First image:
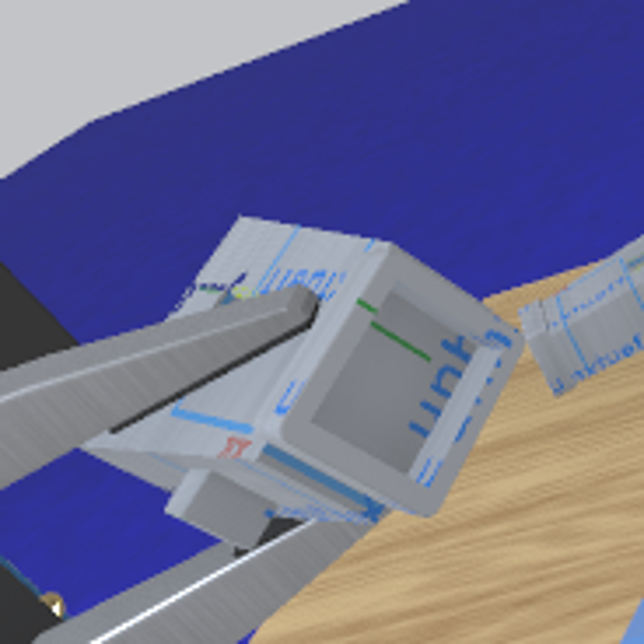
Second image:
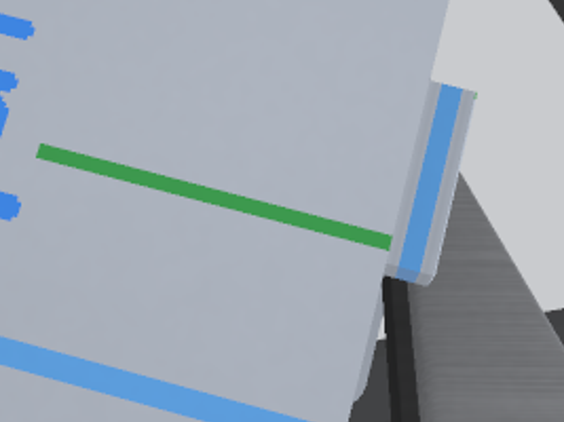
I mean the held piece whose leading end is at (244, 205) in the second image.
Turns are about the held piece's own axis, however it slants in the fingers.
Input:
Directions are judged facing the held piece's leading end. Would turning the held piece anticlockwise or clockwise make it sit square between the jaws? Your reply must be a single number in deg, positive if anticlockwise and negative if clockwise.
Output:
-14
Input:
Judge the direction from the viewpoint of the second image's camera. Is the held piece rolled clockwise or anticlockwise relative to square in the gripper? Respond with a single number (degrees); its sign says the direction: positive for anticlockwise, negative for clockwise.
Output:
-14
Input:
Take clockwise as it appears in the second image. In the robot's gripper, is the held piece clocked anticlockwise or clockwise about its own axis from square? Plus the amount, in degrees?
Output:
14° clockwise
